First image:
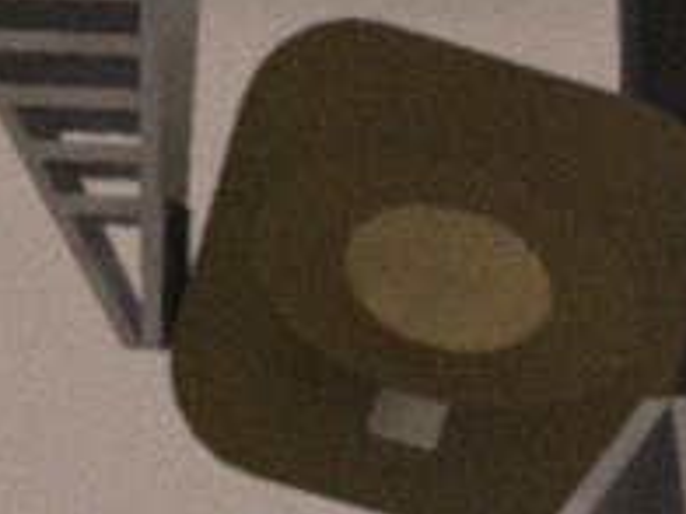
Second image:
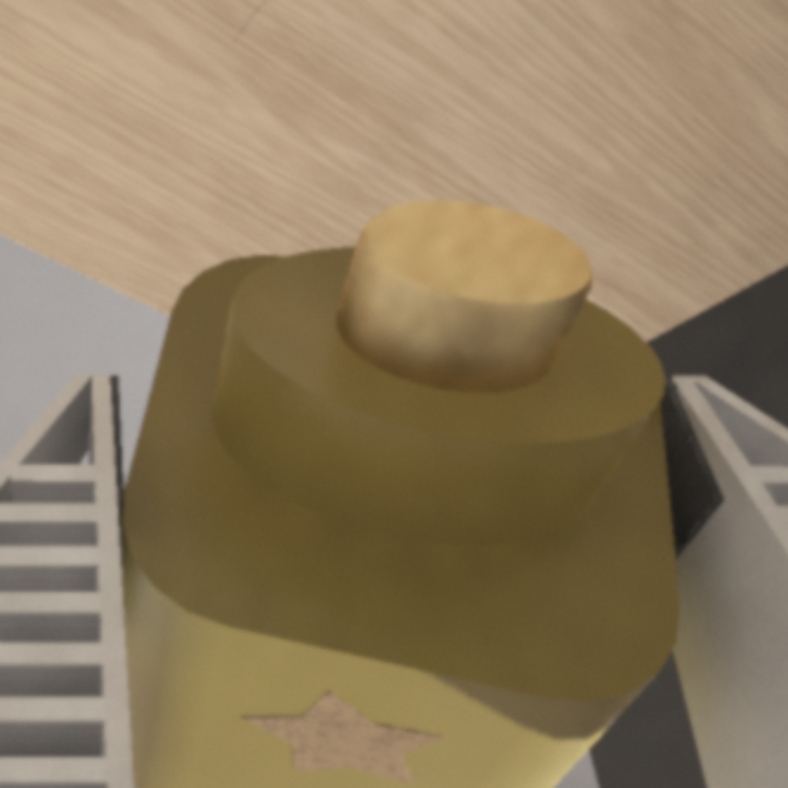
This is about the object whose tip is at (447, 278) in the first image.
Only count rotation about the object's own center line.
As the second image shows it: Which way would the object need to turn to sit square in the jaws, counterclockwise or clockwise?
counterclockwise
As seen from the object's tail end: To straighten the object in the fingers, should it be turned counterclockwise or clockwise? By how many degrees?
clockwise, 14 deg
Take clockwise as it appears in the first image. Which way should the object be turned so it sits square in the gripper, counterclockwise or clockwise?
counterclockwise
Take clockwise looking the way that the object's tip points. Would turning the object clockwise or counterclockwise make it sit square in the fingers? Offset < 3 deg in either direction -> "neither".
clockwise
